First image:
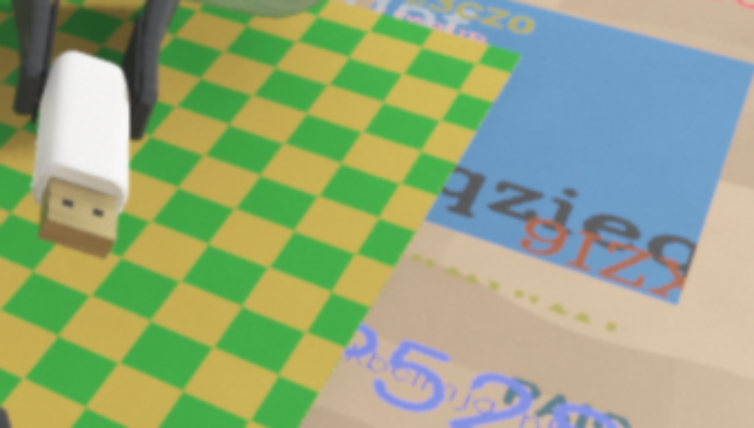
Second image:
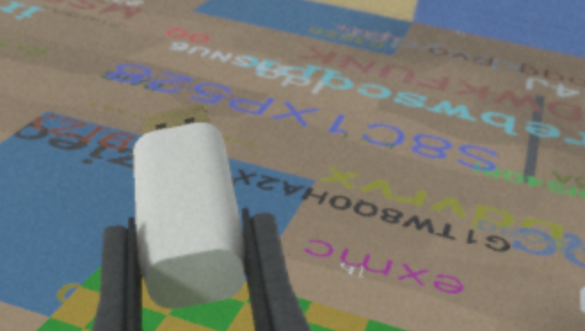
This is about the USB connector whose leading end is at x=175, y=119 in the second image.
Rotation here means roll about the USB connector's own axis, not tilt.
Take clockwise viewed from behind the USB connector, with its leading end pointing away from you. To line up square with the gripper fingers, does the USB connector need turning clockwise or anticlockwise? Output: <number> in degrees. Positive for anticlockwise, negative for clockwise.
-7
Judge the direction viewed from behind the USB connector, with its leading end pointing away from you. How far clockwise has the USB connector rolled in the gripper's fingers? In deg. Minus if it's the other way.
-7
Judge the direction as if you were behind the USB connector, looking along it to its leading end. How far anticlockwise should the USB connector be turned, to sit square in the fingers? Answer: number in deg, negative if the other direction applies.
-7
